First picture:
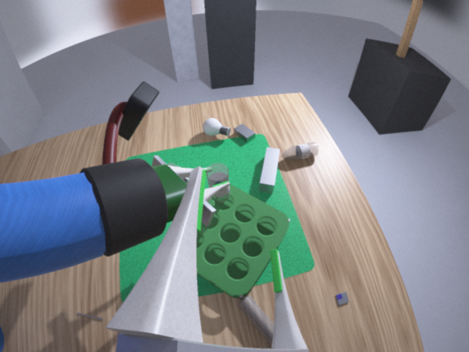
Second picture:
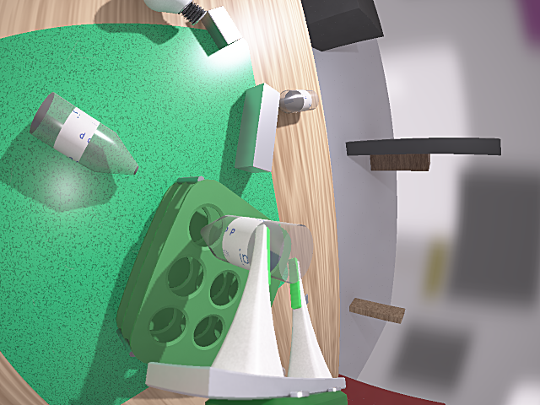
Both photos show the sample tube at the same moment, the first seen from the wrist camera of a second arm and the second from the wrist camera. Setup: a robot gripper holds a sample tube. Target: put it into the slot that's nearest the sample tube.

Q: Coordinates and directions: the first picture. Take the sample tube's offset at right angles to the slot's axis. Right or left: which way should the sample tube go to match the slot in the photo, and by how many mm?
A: Right, 4 mm
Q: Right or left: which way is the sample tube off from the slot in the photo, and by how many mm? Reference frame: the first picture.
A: Left, 4 mm
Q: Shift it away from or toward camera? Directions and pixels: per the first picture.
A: Away
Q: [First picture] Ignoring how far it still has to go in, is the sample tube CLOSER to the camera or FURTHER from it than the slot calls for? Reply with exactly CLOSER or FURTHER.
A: CLOSER
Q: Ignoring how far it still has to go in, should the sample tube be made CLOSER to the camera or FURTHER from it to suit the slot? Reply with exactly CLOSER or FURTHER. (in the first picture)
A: FURTHER
